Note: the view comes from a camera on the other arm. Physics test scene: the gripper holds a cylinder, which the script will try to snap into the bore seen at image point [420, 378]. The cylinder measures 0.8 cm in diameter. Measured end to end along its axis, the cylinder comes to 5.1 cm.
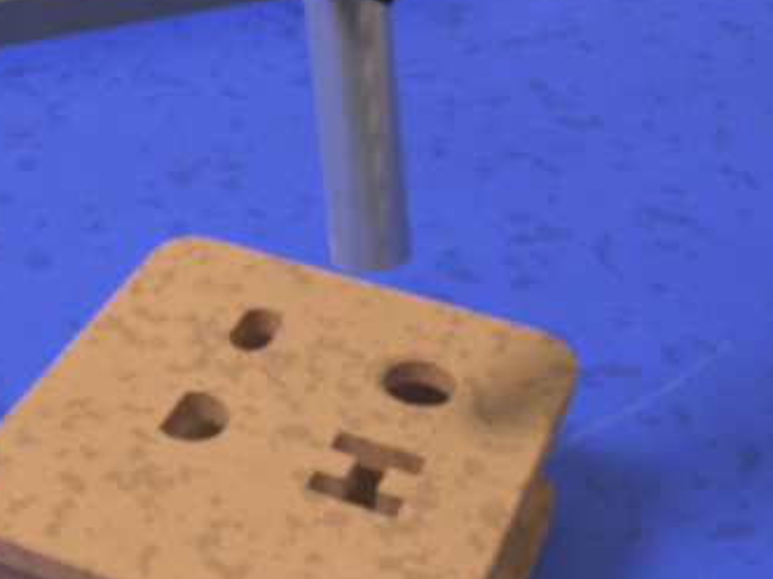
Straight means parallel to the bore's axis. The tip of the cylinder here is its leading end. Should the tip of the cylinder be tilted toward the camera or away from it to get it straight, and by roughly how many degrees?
Away from the camera, 12°
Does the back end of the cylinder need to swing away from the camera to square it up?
No
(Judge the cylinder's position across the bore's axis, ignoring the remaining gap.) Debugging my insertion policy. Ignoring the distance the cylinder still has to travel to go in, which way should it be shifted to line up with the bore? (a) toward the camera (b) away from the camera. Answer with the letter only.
b
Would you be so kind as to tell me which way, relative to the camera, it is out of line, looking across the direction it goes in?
Toward the camera
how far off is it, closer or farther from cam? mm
closer, 12.2 mm
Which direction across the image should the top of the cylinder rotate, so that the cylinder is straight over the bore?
Right
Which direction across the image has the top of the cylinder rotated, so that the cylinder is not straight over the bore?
Left
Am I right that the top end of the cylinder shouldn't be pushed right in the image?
No
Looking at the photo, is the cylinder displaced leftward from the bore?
Yes
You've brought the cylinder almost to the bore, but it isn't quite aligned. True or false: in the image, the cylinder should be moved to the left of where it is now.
False
